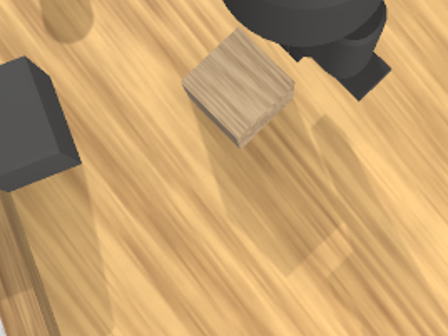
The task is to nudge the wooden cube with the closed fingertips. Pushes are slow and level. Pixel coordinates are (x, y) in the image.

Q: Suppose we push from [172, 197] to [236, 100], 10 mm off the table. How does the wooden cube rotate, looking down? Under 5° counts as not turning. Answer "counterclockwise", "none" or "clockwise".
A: none
